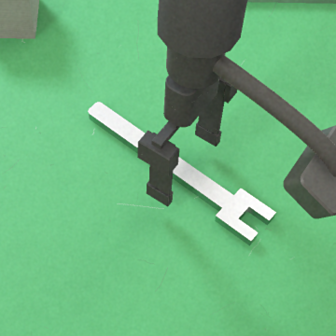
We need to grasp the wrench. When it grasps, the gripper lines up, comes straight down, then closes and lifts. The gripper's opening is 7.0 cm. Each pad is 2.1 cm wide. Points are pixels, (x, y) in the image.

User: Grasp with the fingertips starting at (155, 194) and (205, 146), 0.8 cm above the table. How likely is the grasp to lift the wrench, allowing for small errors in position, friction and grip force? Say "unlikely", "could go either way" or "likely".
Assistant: could go either way
